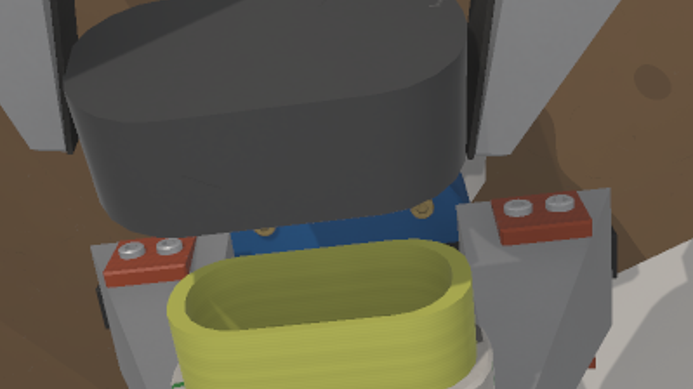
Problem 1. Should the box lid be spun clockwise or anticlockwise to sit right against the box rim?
clockwise

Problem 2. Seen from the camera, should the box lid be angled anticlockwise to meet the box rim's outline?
No

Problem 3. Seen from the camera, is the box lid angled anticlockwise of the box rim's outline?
Yes

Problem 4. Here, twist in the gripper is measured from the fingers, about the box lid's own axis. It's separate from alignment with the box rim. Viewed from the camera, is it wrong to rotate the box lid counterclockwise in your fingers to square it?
Yes

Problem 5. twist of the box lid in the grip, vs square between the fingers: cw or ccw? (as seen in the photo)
ccw

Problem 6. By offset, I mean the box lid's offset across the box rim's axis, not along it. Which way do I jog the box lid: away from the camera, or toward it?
away

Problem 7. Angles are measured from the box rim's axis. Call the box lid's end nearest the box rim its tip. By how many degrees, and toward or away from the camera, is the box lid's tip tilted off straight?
15 degrees, away from the camera.

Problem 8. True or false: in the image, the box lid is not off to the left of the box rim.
False

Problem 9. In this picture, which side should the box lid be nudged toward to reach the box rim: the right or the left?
It should be nudged toward the right.
